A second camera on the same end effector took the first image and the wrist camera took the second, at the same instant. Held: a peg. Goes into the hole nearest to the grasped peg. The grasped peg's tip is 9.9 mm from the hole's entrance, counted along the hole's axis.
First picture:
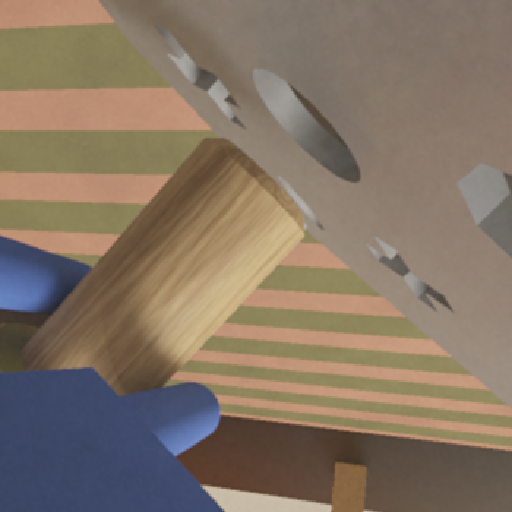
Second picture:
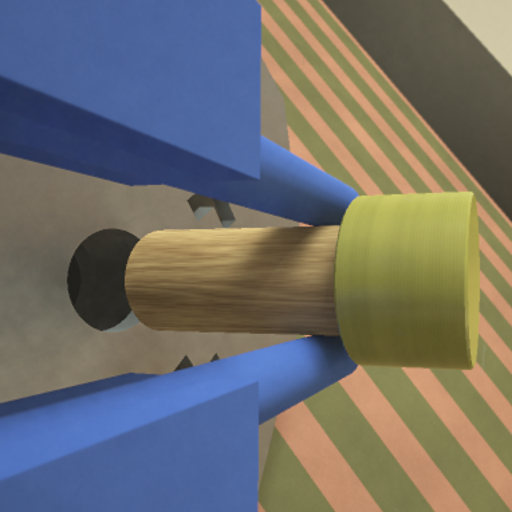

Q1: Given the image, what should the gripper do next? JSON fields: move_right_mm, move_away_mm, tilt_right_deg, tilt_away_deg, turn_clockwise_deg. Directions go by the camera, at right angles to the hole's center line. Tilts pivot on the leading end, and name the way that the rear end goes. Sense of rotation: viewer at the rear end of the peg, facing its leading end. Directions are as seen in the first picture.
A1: {"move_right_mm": -0.4, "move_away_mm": -1.2, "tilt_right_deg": -1, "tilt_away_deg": -1, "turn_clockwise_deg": 0}
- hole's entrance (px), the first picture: (306, 128)
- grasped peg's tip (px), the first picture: (263, 179)
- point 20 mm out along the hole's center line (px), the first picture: (218, 223)
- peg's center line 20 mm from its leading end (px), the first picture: (181, 270)
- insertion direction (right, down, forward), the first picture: [0.69, -0.71, -0.15]
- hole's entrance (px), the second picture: (117, 280)
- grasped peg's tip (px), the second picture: (158, 280)
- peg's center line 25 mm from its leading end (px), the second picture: (259, 280)
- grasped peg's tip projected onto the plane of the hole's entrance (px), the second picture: (121, 280)
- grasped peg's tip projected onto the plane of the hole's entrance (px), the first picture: (306, 132)
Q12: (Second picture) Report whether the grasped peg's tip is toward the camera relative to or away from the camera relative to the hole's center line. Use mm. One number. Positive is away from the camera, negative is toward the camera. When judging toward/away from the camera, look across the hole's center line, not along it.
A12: 1.3
